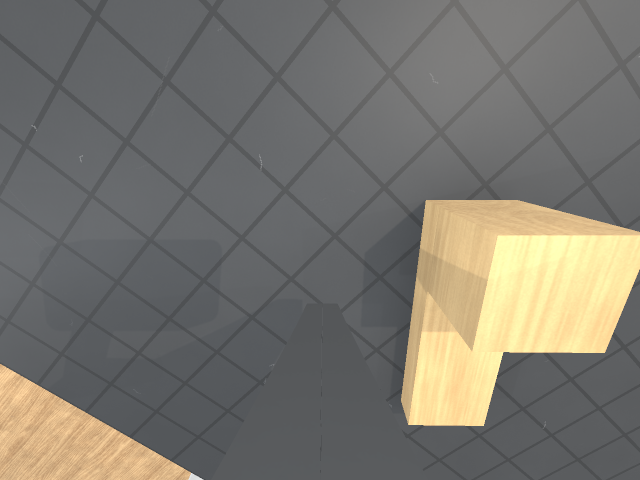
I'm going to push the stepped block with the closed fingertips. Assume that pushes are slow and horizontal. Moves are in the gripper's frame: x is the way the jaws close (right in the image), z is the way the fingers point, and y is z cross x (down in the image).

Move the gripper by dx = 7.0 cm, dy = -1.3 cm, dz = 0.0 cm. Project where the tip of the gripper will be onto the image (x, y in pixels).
(490, 288)

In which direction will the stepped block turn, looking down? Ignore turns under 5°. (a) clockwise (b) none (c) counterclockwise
a
